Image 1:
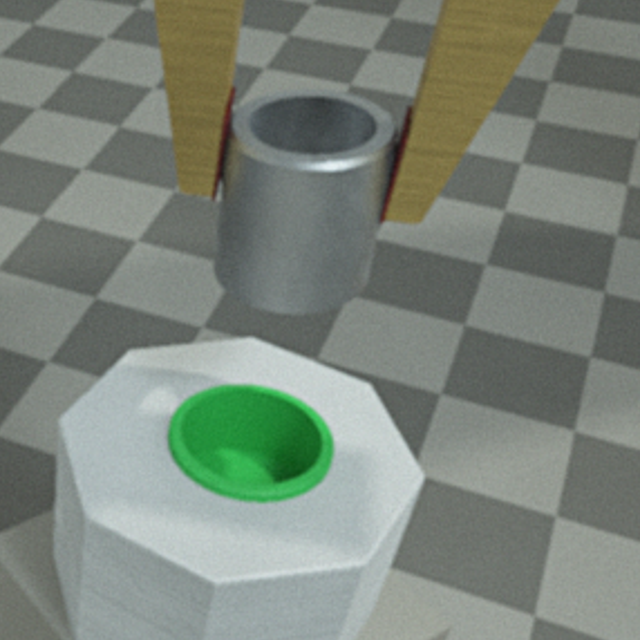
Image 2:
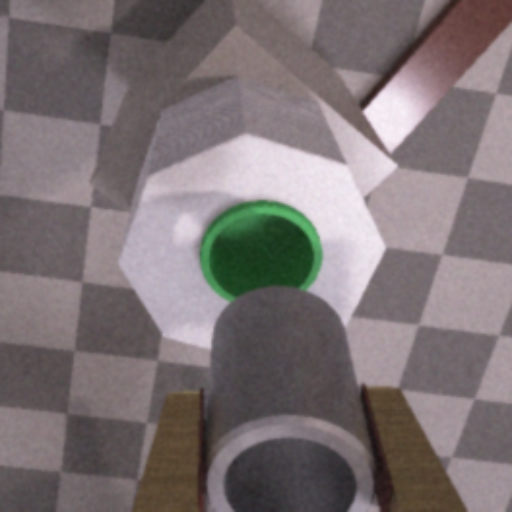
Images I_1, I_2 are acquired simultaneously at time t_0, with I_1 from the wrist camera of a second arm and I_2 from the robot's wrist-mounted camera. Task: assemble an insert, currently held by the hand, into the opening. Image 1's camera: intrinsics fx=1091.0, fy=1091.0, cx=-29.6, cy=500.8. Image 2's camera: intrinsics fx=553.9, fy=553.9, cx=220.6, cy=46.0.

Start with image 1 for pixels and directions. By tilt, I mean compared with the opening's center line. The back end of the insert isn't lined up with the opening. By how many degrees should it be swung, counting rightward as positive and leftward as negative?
+3.1°
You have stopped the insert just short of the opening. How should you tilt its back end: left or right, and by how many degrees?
Right, 3.1°
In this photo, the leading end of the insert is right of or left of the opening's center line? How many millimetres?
right, 0.5 mm
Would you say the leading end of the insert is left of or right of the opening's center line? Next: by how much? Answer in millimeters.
right, 0.5 mm
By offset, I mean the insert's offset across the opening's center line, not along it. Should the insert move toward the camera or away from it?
toward
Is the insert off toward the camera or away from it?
away
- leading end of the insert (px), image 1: (289, 269)
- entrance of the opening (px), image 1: (251, 435)
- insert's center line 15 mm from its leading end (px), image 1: (301, 195)
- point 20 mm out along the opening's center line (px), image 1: (268, 356)
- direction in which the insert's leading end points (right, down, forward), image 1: [0.08, 0.70, 0.71]
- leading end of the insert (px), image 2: (278, 341)
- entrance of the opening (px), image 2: (261, 259)
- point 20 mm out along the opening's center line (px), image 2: (268, 316)
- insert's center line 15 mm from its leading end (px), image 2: (284, 410)
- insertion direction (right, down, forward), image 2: [-0.01, -0.29, 0.96]
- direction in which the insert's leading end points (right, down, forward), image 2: [0.04, -0.29, 0.96]
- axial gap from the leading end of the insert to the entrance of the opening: 34.6 mm
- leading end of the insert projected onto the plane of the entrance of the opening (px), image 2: (263, 235)
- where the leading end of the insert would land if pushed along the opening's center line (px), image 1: (258, 412)
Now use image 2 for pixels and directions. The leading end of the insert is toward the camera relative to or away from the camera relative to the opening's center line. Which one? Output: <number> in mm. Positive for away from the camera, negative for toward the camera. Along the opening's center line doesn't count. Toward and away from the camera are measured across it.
-7.1
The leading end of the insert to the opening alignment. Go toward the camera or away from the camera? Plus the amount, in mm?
away, 7.1 mm
